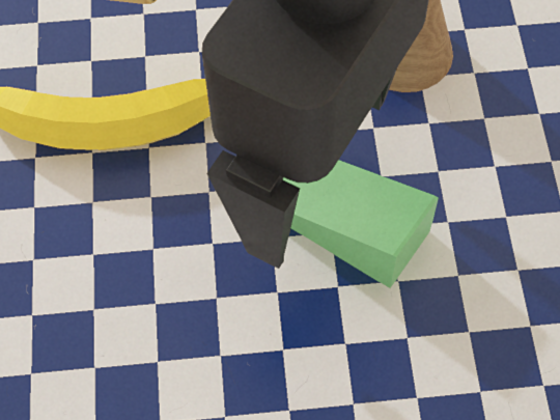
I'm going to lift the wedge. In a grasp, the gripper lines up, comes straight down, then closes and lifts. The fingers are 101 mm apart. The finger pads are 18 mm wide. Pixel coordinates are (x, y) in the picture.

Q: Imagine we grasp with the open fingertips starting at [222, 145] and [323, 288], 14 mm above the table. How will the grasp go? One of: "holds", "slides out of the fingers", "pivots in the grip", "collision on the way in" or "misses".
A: slides out of the fingers
